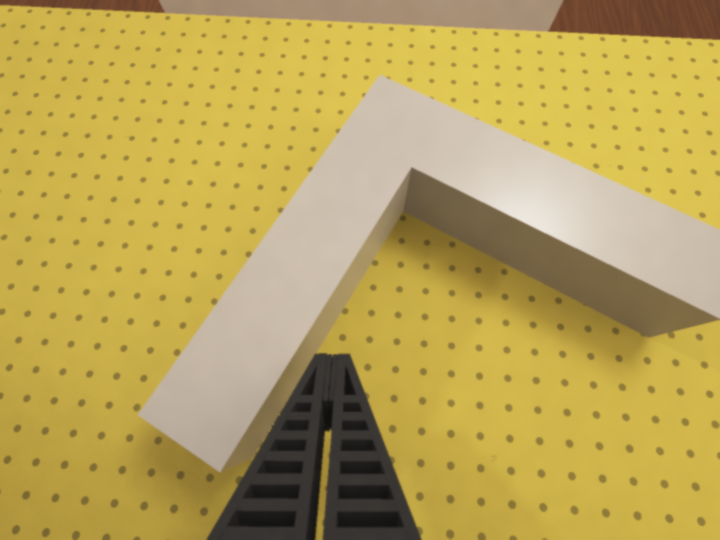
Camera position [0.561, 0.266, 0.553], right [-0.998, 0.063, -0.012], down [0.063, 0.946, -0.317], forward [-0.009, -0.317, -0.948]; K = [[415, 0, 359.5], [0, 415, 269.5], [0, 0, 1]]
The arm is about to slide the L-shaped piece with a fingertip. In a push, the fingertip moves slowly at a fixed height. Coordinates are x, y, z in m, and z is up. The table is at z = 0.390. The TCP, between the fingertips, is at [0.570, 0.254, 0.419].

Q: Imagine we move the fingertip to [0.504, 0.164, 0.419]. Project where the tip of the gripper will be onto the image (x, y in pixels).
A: [495, 120]

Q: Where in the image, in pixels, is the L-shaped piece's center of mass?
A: [419, 244]

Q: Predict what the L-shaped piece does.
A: It slides along with almost no turn.
